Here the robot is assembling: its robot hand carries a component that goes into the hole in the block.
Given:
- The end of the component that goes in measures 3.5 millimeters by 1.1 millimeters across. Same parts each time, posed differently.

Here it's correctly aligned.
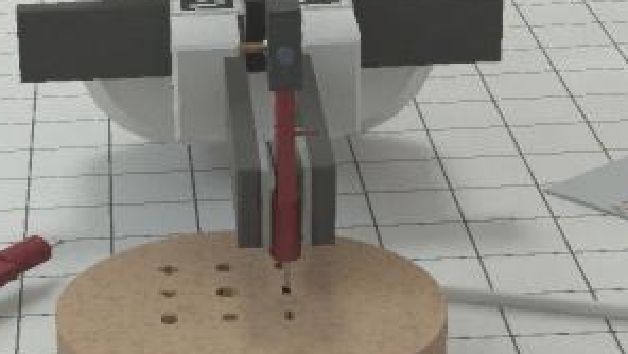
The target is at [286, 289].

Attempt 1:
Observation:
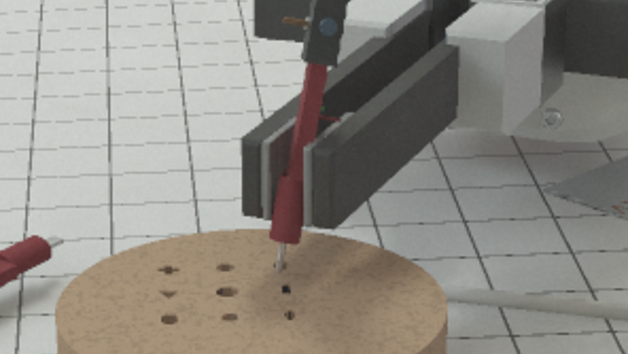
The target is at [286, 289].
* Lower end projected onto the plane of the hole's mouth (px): [278, 283]
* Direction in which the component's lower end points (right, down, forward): [-0.15, 0.96, 0.24]

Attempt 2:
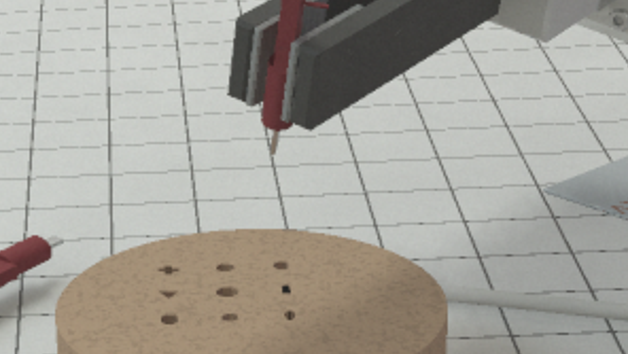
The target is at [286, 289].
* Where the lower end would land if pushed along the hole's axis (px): [275, 290]
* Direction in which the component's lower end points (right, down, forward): [-0.04, 0.81, 0.59]

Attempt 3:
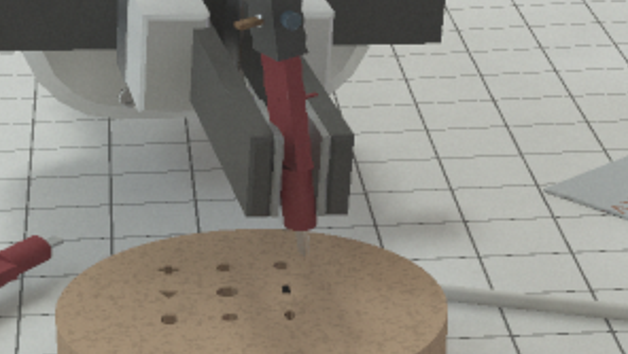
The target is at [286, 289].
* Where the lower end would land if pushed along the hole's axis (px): [304, 289]
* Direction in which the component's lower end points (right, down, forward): [0.17, 0.89, 0.43]

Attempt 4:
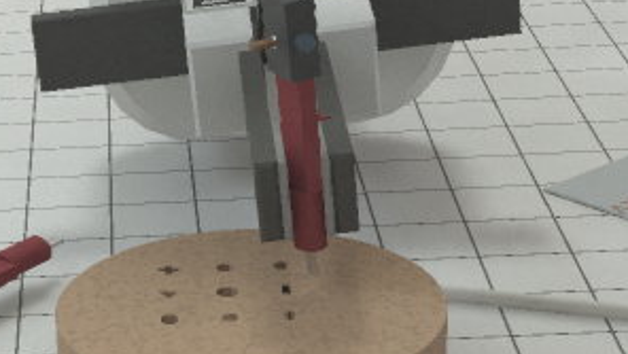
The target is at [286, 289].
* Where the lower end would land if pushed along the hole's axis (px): [313, 288]
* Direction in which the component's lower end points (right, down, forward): [0.15, 0.89, 0.43]

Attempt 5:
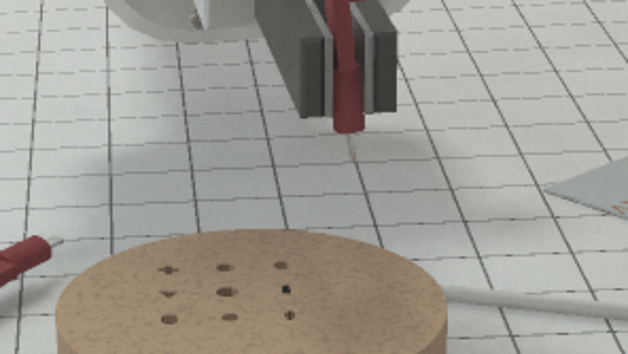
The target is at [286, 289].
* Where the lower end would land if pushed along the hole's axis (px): [352, 262]
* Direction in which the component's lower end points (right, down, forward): [0.14, 0.94, 0.30]

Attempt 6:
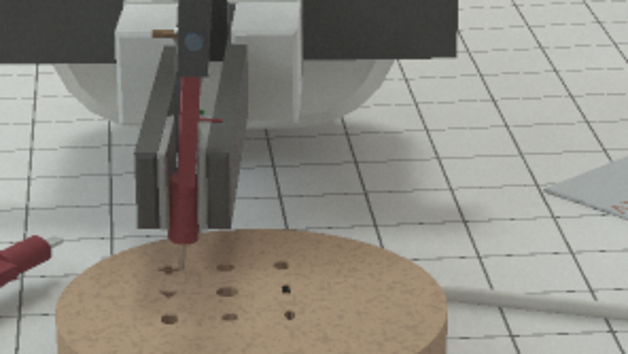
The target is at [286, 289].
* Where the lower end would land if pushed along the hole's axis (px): [181, 267]
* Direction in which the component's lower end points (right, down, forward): [-0.01, 0.91, 0.42]

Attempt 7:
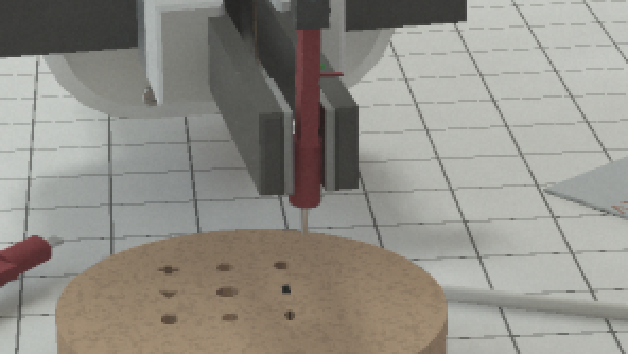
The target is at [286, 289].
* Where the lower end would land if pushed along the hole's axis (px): [304, 297]
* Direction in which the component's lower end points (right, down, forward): [0.03, 0.91, 0.42]
